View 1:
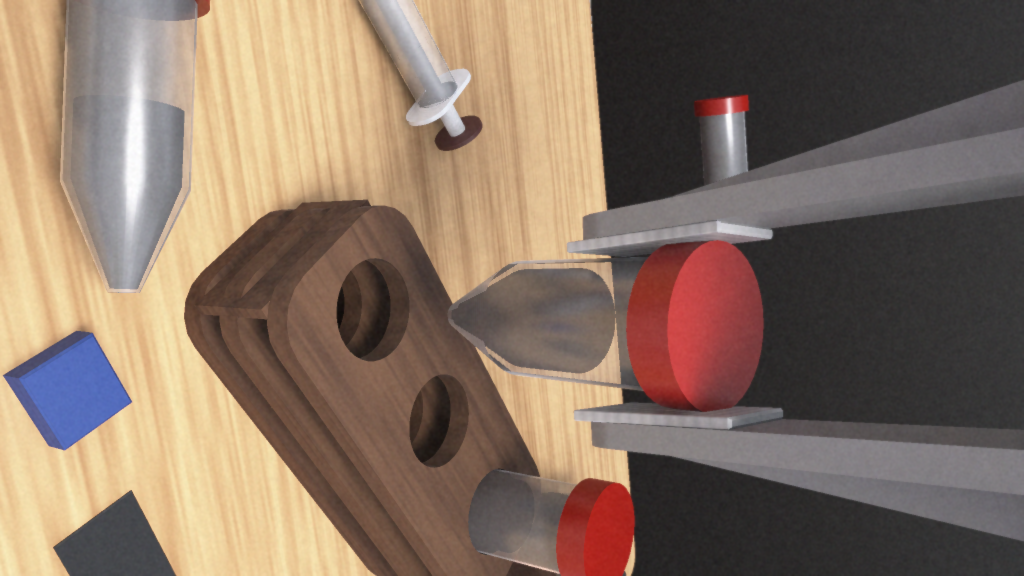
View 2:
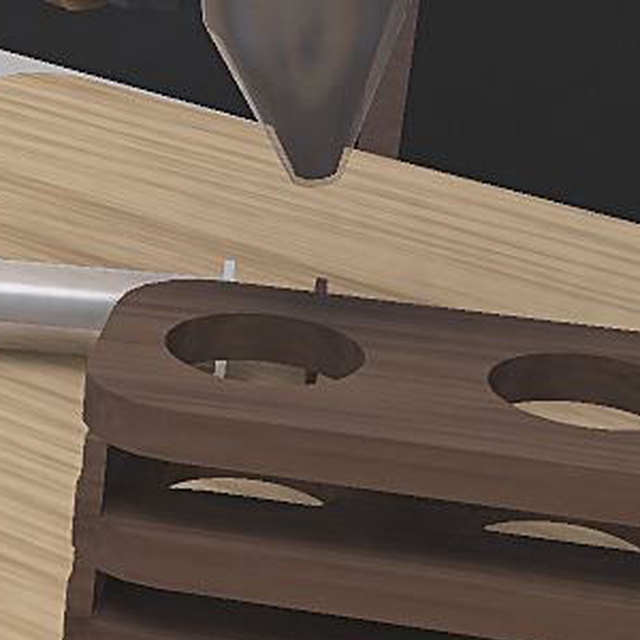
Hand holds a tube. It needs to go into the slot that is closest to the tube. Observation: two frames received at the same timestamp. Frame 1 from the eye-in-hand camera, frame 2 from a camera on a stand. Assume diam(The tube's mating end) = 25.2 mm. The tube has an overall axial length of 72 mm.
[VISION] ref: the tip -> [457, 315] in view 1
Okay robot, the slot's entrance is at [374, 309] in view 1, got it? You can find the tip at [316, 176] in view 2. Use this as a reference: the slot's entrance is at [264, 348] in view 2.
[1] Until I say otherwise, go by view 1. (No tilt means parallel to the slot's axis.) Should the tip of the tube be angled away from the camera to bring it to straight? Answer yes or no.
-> no

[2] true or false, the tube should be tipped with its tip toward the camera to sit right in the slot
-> true

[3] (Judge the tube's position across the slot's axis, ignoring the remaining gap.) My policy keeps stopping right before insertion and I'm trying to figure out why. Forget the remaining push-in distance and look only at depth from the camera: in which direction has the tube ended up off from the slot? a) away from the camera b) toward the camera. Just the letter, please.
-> a

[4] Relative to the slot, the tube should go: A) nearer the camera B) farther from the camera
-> A
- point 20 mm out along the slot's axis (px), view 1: [436, 313]
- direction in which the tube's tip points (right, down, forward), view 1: [-0.69, 0.00, 0.73]
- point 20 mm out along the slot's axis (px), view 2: [282, 200]
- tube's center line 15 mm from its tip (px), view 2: [309, 65]
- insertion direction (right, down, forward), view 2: [-0.03, 0.89, 0.45]
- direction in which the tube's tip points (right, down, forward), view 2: [0.16, 0.83, 0.53]
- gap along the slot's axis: 22.5 mm
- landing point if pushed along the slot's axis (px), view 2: [295, 342]
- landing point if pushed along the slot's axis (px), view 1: [388, 310]

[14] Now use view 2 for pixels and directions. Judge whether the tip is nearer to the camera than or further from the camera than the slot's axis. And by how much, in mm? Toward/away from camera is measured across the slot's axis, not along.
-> 3.3 mm further
